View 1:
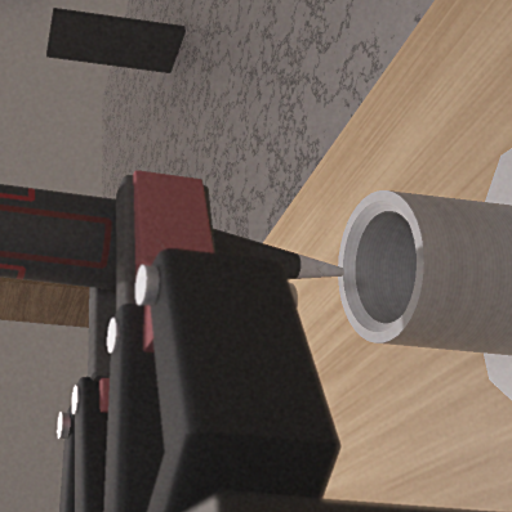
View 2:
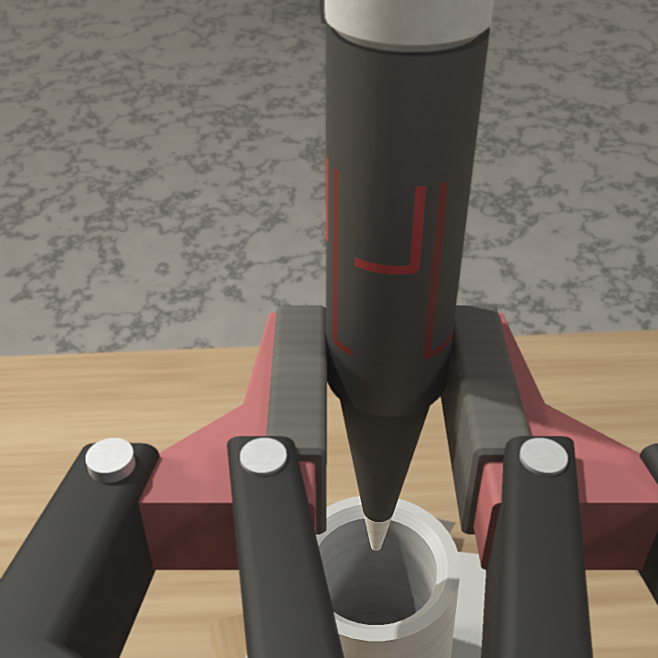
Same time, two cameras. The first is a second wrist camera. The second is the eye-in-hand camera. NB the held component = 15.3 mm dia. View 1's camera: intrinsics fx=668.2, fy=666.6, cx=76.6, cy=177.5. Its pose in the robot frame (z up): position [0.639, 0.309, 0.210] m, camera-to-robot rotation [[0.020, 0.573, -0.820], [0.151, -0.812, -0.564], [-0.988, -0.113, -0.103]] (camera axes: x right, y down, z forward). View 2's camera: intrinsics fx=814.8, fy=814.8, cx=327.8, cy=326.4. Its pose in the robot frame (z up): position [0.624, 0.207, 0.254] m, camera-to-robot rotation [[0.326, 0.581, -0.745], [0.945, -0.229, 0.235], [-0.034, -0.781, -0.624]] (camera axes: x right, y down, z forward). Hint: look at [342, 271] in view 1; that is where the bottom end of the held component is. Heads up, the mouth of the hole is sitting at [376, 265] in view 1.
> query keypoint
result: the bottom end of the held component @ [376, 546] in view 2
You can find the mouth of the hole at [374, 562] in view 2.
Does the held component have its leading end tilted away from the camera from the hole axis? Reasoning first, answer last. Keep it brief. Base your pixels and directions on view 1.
If it were straight, the held component would be seen about 62° from end-on
It's seen about 60° from end-on
Its tail end leans 62 - 60 = 2° towards the camera, so its leading end points away from the camera
Answer: yes
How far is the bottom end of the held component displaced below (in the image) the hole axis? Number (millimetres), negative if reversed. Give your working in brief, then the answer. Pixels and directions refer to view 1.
Leading end at [342, 271], hole at [376, 265]
Gap along the axis ≈ 7.1 mm
Pushed straight in, it lands at [379, 275]
Its miss has a component of 9.9 px down in the image
Scale that way ≈ 5.58 px/mm
Offset = 9.9 / 5.58 = 1.8 mm
Answer: 1.8
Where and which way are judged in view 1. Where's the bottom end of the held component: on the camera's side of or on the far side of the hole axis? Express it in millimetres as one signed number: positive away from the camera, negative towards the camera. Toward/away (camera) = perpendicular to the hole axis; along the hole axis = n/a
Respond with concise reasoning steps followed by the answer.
View 1: leading end at [342, 271], hole at [376, 265]
View 2: leading end at [376, 546], hole at [374, 562]
Let g be the gap along the axis, d the offset away from view 1's camera, and s the offset downward in view 1
s ≈ 1.8 mm
In view 1 it looks 5.4 mm out along the axis: 0.86 g + 0.51 d = 5.4
In view 2 it looks 0.3 mm across the axis (right is positive): -0.88 d - 0.48 s = 0.3
Solving: g = 7.1 mm, d = -1.3 mm
Answer: -1.3
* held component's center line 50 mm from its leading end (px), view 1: [64, 238]
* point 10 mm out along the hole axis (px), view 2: [374, 523]
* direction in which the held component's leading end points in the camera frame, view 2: [0.00, 0.78, 0.62]
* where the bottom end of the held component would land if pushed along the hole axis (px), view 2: [376, 573]
